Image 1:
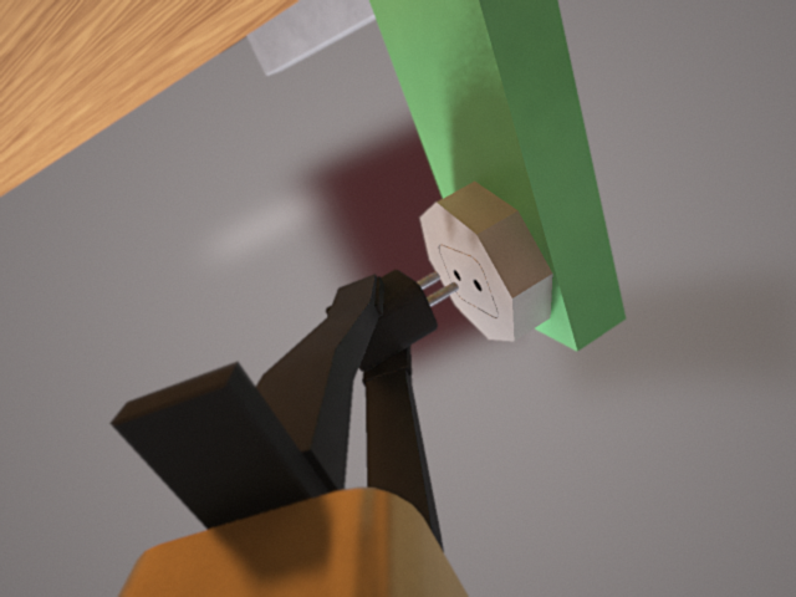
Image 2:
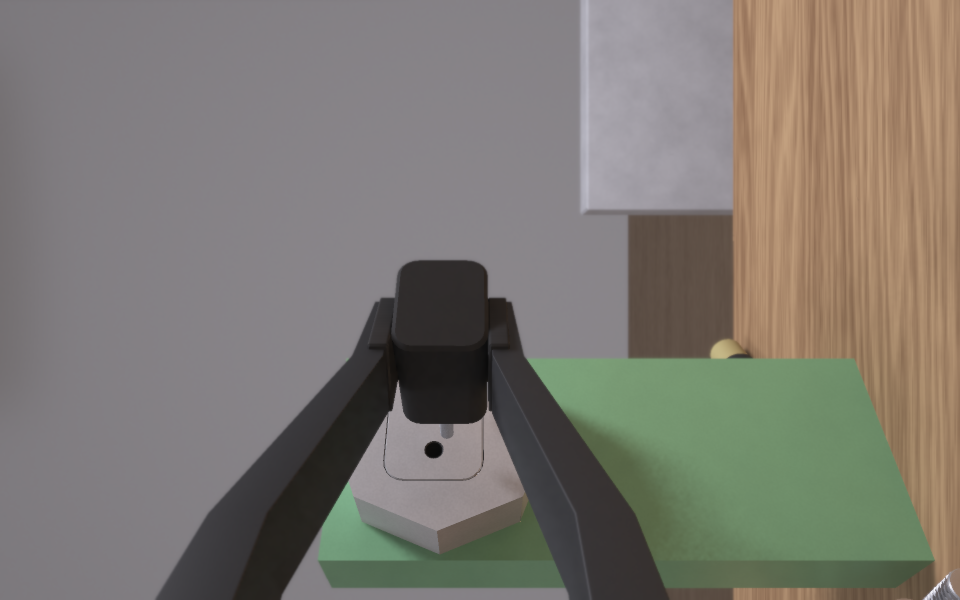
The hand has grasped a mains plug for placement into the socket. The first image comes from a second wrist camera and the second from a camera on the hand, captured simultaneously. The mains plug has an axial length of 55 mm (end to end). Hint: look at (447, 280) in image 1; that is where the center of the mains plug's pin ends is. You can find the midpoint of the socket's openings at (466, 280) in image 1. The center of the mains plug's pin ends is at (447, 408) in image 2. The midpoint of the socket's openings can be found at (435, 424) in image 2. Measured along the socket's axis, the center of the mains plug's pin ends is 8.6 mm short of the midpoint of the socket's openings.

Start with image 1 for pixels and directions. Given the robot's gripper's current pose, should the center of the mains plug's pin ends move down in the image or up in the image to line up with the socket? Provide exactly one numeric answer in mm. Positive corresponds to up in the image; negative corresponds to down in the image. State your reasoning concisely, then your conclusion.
Tip at (447, 280), socket at (466, 280)
Gap along the axis ≈ 8.6 mm
Pushed straight in, it lands at (462, 271)
Its miss has a component of 10.0 px up in the image
Scale that way ≈ 2.13 px/mm
Offset = 10.0 / 2.13 = 4.7 mm
Answer: -4.7
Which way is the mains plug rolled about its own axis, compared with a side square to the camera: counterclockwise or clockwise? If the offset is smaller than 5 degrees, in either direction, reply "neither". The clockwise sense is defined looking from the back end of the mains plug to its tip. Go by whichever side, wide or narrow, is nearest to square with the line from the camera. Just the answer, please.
Clockwise
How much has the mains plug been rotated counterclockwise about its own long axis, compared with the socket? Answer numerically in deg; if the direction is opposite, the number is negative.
0
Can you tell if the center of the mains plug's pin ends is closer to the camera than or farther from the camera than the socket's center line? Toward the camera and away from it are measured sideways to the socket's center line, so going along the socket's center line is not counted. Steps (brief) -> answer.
Image 1: tip at (447, 280), socket at (466, 280)
Image 2: tip at (447, 408), socket at (435, 424)
Let g be the gap along the axis, d the offset away from image 1's camera, and s the offset downward in image 1
s ≈ -4.7 mm
In image 1 it looks 7.7 mm out along the axis: 0.94 g + 0.34 d = 7.7
In image 2 it looks 4.8 mm out along the axis: 0.49 g + 0.82 d - 0.3 s = 4.8
Solving: g = 8.5 mm, d = -1.0 mm
Answer: Closer
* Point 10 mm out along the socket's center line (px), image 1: (449, 290)
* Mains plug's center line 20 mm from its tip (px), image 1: (410, 301)
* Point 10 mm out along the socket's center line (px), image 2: (433, 409)
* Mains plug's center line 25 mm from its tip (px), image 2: (445, 365)
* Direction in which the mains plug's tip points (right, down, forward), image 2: [0.00, 0.64, 0.77]
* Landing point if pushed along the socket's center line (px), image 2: (448, 421)
